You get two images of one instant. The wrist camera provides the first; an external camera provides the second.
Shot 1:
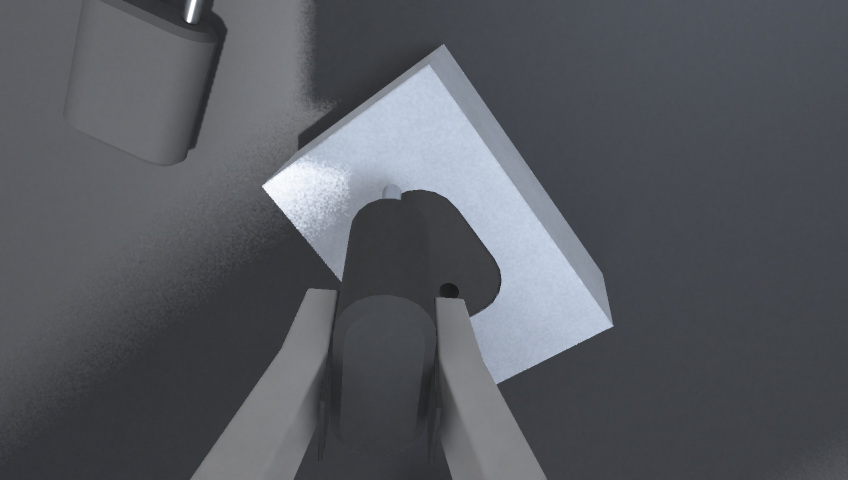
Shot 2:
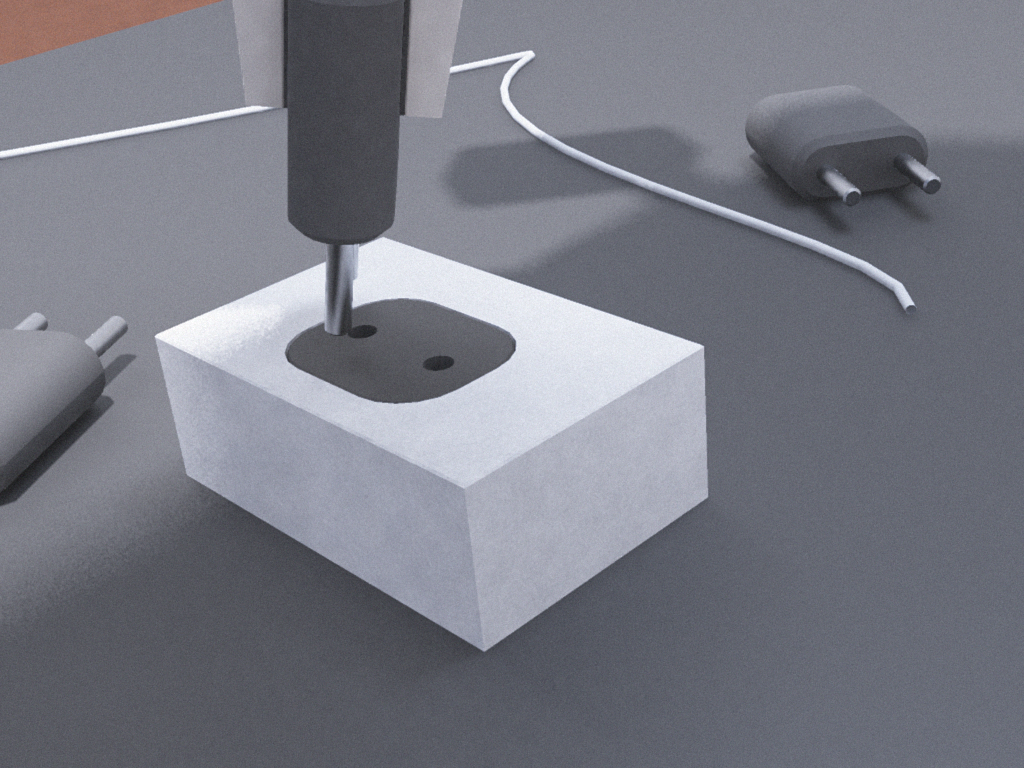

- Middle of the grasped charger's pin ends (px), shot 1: (389,228)
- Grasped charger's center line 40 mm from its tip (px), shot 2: (347,70)
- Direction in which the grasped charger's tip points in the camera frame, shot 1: [-0.02, -0.48, 0.88]
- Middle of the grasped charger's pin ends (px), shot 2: (341,303)
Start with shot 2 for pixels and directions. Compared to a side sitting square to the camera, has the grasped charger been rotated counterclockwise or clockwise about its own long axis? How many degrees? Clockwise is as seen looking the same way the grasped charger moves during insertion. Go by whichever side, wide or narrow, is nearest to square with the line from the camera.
Clockwise, 3°
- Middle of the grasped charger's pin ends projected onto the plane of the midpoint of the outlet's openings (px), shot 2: (345,326)
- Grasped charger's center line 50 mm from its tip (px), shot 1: (382,363)
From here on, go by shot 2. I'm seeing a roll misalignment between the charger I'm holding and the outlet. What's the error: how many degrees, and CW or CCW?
42° CW
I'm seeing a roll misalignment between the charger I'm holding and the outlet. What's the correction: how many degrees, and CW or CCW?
42° CCW
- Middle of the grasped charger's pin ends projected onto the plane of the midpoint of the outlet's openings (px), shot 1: (392,221)
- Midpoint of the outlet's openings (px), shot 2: (399,347)
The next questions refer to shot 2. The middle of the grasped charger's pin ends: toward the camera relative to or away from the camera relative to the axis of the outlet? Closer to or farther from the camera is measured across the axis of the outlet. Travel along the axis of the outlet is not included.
Away
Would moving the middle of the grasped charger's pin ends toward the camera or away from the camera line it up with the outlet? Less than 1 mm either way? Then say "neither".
Toward
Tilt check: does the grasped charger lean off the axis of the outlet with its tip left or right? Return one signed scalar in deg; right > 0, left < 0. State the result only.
-9
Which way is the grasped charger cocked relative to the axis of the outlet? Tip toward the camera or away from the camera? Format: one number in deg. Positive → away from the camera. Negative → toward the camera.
4
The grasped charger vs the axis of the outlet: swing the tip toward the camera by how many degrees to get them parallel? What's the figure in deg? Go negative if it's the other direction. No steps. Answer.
4
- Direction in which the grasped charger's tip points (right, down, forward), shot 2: [-0.08, 0.86, 0.51]
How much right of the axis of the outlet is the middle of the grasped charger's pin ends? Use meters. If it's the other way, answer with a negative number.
-0.0083
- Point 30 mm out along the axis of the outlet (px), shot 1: (406,328)
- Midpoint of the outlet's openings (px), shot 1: (426,263)
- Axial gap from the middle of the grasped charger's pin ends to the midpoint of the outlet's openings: 0.0042 m
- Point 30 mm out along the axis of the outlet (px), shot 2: (374,171)
